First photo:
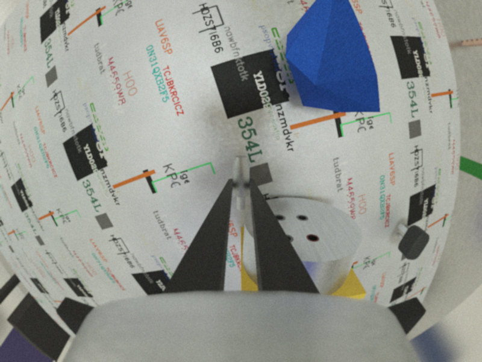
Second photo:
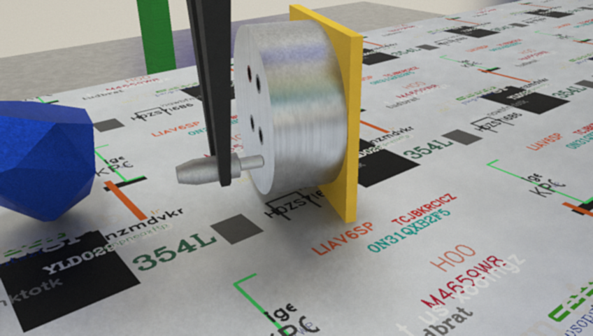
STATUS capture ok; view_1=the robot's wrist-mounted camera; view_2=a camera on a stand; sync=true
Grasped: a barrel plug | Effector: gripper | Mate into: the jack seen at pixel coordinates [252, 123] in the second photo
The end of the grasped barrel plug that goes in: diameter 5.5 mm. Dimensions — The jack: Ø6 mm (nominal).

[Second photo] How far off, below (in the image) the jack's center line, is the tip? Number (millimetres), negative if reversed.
17.4
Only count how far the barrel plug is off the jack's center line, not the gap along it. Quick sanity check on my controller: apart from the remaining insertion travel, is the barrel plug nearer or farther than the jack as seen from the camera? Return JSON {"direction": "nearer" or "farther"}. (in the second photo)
{"direction": "nearer"}
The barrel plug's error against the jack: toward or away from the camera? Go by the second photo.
Toward
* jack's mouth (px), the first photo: (302, 217)
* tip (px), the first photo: (240, 209)
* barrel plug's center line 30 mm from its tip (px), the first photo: (240, 165)
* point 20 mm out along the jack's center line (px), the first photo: (306, 191)
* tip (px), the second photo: (263, 160)
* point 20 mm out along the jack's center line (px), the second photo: (212, 128)
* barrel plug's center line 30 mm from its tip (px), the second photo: (191, 172)
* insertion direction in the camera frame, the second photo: [0.95, -0.15, 0.27]
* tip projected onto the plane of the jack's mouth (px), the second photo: (276, 158)
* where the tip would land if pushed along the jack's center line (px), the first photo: (240, 216)
